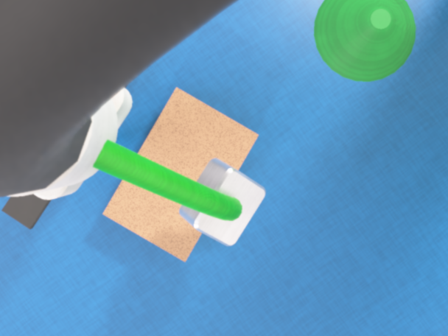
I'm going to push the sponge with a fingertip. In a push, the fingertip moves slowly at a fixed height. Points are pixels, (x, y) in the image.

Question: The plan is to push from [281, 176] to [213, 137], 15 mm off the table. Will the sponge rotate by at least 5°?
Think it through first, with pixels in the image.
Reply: In the image, it goes mostly left.
The center of mass is at [181, 173].
The push's line passes above the center of mass.
Pushing left, above the center of mass, turns it counterclockwise.
Answer: Yes
